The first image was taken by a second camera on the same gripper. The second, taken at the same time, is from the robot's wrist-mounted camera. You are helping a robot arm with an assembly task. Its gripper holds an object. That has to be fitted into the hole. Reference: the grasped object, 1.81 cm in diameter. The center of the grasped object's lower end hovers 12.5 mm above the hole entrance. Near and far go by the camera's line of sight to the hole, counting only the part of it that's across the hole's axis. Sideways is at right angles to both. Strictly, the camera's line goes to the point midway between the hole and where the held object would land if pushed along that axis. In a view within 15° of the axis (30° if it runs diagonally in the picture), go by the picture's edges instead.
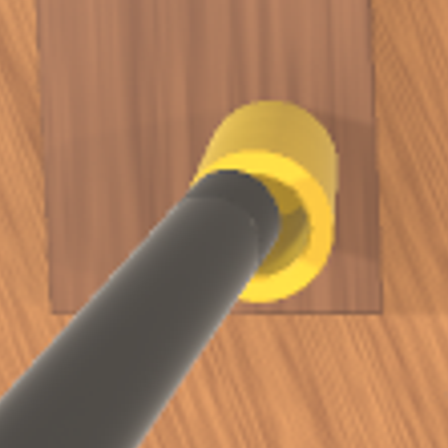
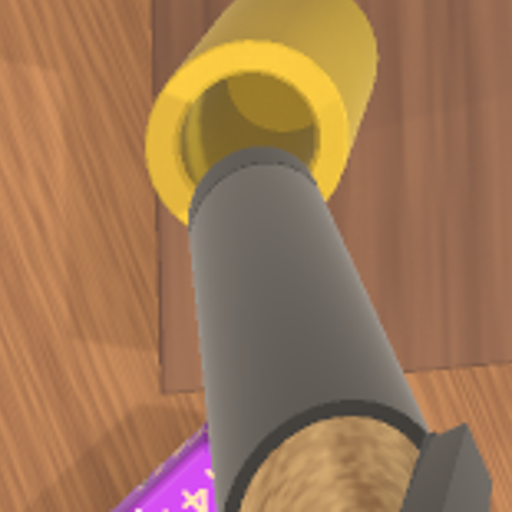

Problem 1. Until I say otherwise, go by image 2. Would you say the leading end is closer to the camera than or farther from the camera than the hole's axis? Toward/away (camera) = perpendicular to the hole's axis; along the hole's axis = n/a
farther

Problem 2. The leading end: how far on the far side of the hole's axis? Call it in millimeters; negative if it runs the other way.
4.1

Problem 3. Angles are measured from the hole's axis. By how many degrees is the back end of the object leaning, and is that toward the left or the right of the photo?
8°, toward the right.

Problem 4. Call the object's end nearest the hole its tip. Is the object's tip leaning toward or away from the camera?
It's leaning away from the camera.

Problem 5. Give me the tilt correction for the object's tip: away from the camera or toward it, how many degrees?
Toward the camera, 11°
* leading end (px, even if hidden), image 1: (234, 214)
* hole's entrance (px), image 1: (256, 227)
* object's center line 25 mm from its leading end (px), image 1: (189, 271)
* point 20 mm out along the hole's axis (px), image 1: (247, 261)
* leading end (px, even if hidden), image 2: (254, 211)
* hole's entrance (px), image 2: (247, 141)
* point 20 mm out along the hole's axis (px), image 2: (223, 185)
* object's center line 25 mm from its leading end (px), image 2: (265, 253)
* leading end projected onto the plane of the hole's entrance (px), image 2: (268, 183)
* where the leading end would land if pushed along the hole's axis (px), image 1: (240, 195)

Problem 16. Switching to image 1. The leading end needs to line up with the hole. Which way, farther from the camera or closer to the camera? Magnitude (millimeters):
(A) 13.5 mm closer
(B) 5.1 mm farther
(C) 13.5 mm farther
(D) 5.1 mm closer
B

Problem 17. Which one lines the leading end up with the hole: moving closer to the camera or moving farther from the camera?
farther

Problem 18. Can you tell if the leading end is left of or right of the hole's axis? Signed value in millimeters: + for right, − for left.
-4.6

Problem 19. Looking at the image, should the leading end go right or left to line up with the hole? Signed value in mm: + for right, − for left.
4.6
